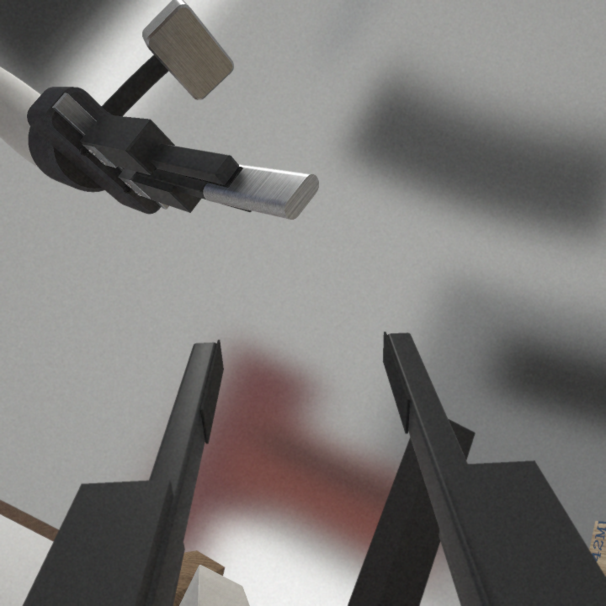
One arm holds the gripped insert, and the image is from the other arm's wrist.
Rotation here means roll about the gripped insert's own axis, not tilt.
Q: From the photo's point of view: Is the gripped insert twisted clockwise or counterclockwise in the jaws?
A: clockwise
